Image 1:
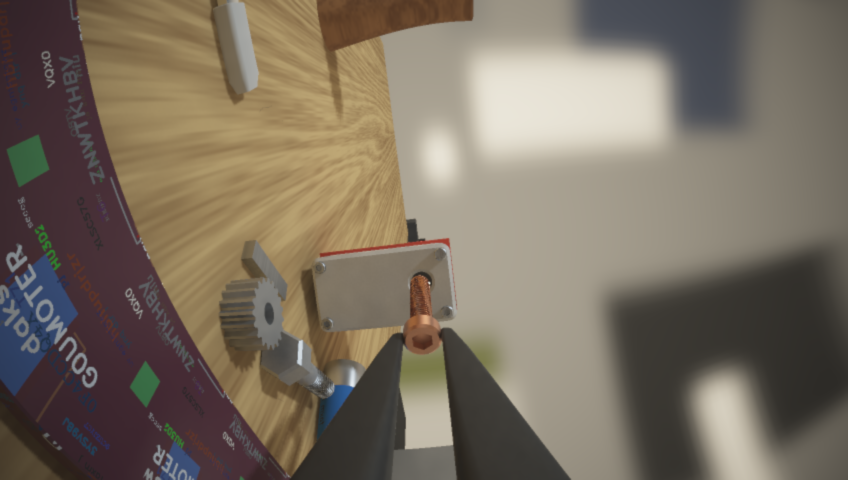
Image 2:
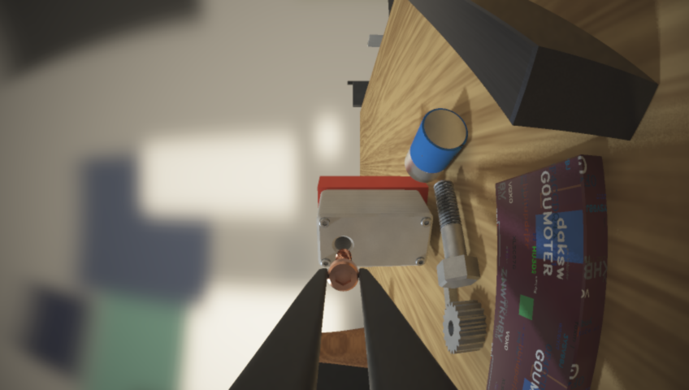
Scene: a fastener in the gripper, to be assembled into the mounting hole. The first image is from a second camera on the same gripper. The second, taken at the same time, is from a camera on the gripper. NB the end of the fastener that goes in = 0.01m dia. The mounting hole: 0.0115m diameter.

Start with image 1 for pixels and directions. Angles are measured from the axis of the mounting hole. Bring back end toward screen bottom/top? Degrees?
Toward screen top, 21°

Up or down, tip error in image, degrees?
Up 21°

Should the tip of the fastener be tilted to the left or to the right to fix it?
The tip should be tilted to the right.

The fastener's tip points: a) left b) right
a

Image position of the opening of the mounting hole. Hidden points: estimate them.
(421,282)

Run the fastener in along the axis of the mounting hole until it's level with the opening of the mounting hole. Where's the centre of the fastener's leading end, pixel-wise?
(420,281)

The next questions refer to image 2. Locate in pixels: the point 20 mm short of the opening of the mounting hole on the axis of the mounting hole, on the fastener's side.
(342,262)

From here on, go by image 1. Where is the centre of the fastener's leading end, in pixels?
(419,283)

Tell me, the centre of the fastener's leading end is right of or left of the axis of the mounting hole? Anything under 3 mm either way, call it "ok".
ok

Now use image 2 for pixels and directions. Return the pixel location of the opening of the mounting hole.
(342,245)

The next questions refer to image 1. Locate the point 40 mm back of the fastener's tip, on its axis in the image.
(421,329)

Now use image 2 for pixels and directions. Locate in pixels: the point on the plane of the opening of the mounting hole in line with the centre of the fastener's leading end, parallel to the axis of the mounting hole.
(343,246)

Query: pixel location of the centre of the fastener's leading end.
(343,256)

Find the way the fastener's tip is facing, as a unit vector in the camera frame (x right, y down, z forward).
[0.01, -0.02, 1.00]

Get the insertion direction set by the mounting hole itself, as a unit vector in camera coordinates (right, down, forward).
[0.00, -0.38, 0.92]

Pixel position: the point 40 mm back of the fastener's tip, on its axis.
(343,272)

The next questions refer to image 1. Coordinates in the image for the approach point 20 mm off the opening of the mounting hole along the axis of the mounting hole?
(420,287)
